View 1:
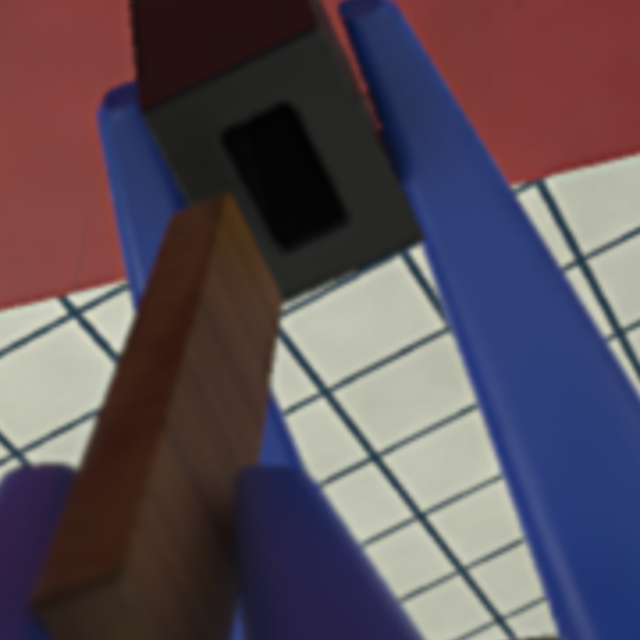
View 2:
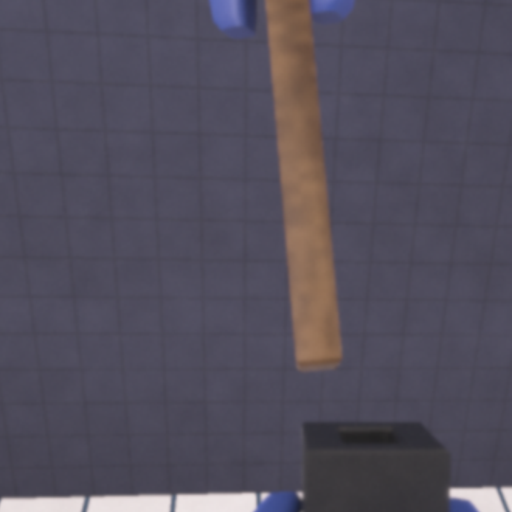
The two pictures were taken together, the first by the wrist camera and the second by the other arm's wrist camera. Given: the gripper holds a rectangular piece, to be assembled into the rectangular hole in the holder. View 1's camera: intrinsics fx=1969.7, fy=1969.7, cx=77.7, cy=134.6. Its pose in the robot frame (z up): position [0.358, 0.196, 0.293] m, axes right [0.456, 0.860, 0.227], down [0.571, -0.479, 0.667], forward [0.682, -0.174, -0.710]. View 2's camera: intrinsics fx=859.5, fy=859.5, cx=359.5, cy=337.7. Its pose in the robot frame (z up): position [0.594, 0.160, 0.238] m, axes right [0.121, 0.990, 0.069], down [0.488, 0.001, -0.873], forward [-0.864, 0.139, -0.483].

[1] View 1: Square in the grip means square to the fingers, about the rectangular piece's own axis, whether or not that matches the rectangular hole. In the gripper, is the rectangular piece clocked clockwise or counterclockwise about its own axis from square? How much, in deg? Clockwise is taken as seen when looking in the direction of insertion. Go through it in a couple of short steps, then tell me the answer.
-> Across its tip, its midline runs from [201, 269] to [253, 246]
Square in the fingers, that would run from [198, 256] to [256, 259]
So it's rolled about 26° counterclockwise
Final answer: 26° counterclockwise

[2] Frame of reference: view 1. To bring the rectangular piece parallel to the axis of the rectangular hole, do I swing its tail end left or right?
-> Right

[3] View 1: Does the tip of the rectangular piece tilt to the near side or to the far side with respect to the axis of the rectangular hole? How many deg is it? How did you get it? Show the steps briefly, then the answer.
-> Tip at [227, 257]
50 mm back along its center line: [169, 488]
If it were straight, that would be at [283, 562]
The difference has a component of 89.7 px to the near side
At about 13.13 px/mm, that's 89.7 / 13.13 = 6.8 mm
Its tail end leans asin(6.8 / 50) = 8° that way, so its tip points to the far side
Final answer: 8° to the far side

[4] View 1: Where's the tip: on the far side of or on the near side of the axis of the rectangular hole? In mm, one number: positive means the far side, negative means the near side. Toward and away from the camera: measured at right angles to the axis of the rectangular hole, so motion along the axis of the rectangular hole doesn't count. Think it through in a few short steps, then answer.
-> View 1: tip at [227, 257], rectangular hole at [284, 178]
View 2: tip at [318, 367], rectangular hole at [369, 434]
Let g be the gap along the axis, d the offset away from view 1's camera, and s the offset to the right in view 1
s ≈ -6.8 mm
In view 1 it looks 5.6 mm out along the axis: 0.38 g + 0.92 d + 0.04 s = 5.6
In view 2 it looks 9.1 mm out along the axis: 0.99 g - 0.16 d - 0.02 s = 9.1
Solving: g = 9.5 mm, d = 2.5 mm
Final answer: 2.5

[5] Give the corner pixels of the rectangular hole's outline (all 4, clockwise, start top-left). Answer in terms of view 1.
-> [216, 136], [291, 100], [351, 218], [278, 253]

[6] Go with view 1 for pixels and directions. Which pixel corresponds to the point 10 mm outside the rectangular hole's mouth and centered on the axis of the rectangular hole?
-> [296, 219]

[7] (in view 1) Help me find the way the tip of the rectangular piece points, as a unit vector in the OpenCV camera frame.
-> [0.15, -0.24, 0.96]

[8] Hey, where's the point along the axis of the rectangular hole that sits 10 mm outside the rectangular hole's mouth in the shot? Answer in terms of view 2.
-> [370, 363]

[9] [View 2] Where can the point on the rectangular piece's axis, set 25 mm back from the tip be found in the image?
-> [303, 191]

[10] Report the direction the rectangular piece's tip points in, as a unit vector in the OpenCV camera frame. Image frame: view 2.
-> [0.09, 0.99, -0.10]

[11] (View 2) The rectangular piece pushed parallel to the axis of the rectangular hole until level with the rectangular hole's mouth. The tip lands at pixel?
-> [318, 435]

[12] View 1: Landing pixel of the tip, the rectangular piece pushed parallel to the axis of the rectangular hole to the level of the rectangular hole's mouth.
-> [219, 217]

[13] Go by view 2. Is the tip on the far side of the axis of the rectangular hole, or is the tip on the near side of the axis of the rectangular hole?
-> Near side

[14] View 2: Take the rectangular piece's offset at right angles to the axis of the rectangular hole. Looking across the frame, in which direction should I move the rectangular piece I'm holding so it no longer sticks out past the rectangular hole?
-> To the right.

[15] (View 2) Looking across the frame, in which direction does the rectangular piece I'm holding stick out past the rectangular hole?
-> To the left.
